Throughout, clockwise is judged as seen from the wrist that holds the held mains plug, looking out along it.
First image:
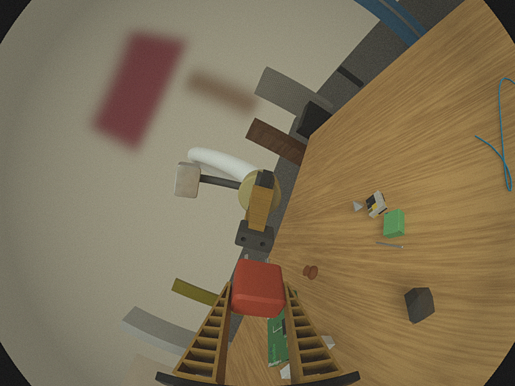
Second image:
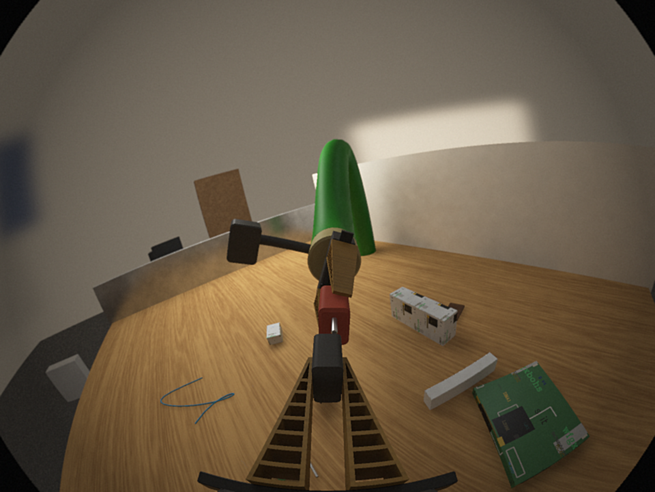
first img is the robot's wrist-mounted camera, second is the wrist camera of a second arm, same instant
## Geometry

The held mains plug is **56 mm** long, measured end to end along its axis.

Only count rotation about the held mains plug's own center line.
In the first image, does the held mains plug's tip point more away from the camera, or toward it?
away

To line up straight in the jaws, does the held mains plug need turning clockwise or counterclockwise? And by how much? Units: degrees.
15° counterclockwise
